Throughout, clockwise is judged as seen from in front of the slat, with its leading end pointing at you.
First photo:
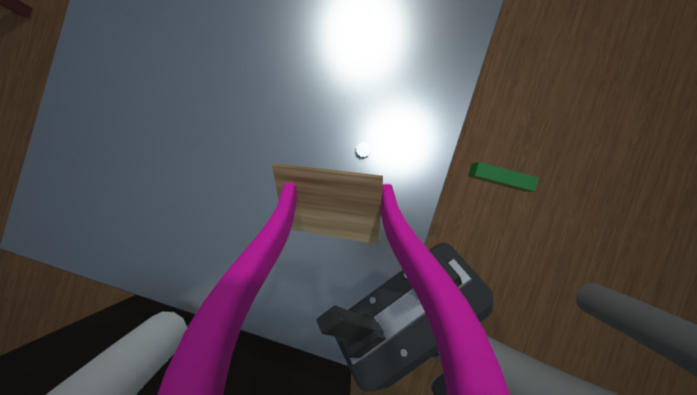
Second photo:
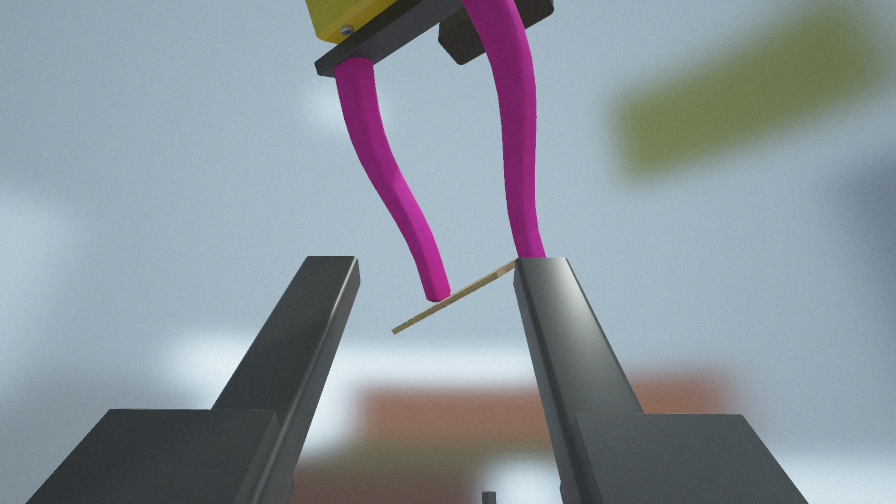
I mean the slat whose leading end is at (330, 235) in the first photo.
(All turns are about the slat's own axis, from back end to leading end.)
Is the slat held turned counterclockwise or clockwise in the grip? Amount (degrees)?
Counterclockwise, 16 deg
